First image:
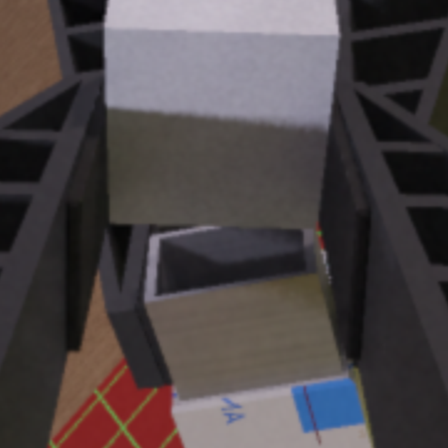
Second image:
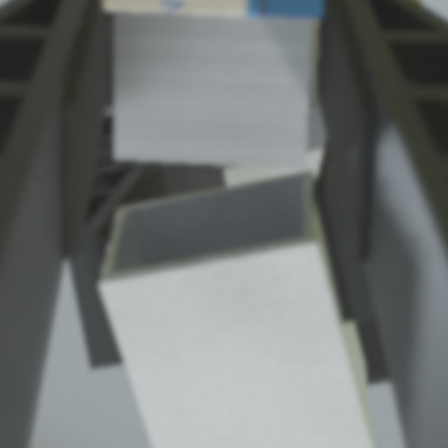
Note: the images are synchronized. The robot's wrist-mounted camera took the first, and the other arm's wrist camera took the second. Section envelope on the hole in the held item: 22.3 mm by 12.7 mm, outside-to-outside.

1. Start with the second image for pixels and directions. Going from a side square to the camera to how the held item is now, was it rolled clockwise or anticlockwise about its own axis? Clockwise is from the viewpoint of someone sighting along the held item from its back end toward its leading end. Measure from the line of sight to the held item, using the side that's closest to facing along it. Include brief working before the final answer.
Across its leading end, its midline runs from [108, 242] to [313, 202]
Square to the camera, that would run from [107, 256] to [310, 190]
So it's rolled about 13° anticlockwise
=> anticlockwise
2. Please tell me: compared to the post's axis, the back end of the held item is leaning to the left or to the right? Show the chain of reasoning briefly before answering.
Leading end at [209, 222]
20 mm back along its center line: [252, 365]
If it were straight, that would be at [206, 376]
The difference has a component of 45.1 px to the right
At about 8.34 px/mm, that's 45.1 / 8.34 = 5.4 mm
Its back end leans asin(5.4 / 20) = 16° that way, so its leading end points to the left
=> right
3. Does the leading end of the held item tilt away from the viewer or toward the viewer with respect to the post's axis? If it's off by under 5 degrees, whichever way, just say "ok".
ok
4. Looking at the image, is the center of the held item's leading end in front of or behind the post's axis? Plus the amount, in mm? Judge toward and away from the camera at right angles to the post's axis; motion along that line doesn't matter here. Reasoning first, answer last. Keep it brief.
The second image: leading end at [209, 222], post at [213, 140]
The first image: leading end at [214, 183], post at [229, 253]
Let g be the gap along the axis, d the offset away from the second image's camera, and s the offset to the right in the second image
s ≈ -0.2 mm
In the second image it looks 9.3 mm out along the axis: 0.91 g - 0.42 d = 9.3
In the first image it looks 8.7 mm out along the axis: 0.75 g - 0.63 d - 0.18 s = 8.7
Solving: g = 8.6 mm, d = -3.5 mm
=> in front, 3.5 mm
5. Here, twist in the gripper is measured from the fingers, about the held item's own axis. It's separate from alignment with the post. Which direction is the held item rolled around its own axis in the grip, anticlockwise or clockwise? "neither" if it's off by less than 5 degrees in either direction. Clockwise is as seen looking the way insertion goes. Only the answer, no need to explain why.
neither
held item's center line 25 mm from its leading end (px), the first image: [221, 20]
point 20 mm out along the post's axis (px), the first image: [191, 127]
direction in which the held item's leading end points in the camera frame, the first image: [-0.04, 0.84, 0.54]
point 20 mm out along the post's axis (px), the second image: [210, 295]
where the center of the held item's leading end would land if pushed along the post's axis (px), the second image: [211, 153]
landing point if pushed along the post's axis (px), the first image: [230, 235]
